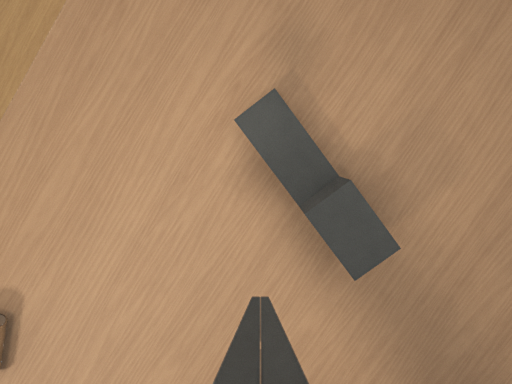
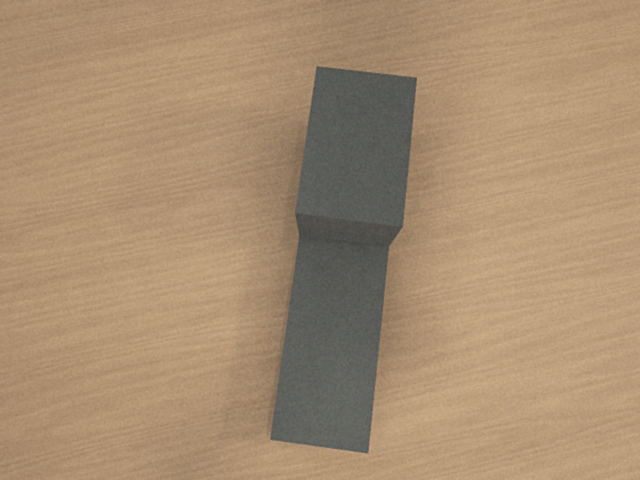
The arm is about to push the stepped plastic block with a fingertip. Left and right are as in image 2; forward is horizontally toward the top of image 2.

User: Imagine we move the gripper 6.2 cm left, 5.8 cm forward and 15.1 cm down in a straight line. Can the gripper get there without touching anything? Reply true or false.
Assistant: false
